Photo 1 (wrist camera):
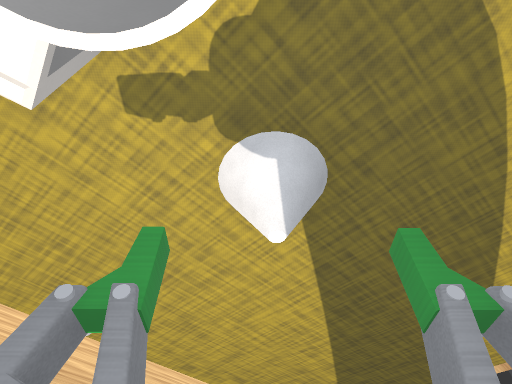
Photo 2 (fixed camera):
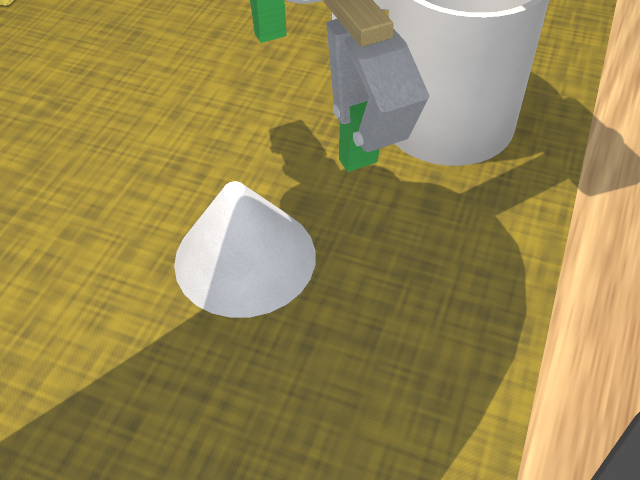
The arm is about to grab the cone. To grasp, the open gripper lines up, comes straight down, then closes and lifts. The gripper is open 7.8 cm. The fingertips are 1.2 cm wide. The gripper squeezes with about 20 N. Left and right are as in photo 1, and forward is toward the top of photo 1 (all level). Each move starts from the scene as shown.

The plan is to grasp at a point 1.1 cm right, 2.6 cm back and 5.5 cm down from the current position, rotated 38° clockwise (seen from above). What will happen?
It slips out of the fingers as they lift.

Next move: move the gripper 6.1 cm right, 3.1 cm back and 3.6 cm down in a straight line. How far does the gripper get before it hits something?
All the way
